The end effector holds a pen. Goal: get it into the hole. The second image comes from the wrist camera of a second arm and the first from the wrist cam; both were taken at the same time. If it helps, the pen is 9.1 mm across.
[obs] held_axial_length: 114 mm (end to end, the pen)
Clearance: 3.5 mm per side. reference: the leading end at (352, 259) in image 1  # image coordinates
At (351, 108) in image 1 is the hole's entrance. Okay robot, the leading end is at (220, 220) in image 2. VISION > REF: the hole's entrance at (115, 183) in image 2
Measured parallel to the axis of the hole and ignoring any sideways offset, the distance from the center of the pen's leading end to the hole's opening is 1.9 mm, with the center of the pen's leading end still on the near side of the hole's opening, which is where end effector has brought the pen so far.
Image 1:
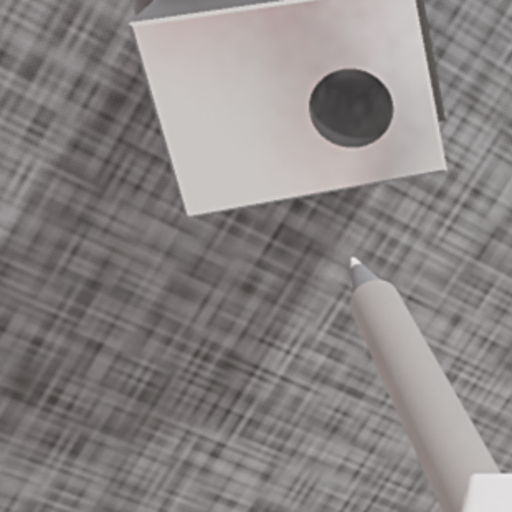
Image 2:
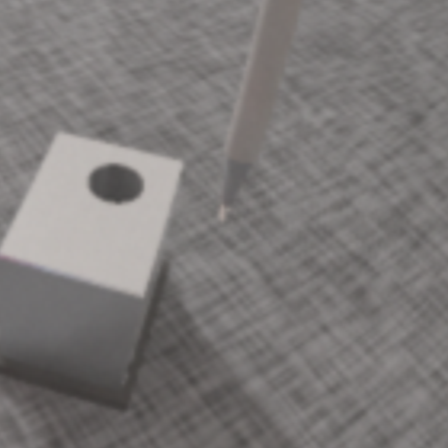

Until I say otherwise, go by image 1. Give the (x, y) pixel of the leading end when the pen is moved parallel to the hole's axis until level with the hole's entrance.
(352, 256)

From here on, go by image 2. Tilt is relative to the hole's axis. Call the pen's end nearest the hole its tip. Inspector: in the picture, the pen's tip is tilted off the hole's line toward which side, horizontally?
Left

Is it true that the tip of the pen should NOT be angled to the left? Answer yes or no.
yes

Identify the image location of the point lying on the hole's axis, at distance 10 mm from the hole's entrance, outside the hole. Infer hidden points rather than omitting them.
(119, 157)

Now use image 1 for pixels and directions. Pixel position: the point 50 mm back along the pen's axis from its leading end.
(410, 372)

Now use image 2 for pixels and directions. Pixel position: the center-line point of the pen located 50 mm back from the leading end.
(269, 51)

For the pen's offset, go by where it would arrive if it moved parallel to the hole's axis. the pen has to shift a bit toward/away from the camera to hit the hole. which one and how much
away, 8.0 mm

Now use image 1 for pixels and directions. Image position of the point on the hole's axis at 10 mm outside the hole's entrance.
(351, 122)

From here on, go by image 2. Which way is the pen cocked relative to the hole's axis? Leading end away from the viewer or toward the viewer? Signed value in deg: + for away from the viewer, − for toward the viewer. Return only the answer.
-10

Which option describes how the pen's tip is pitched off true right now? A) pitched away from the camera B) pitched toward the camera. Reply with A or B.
B

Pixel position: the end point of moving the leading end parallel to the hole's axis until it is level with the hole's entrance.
(219, 225)
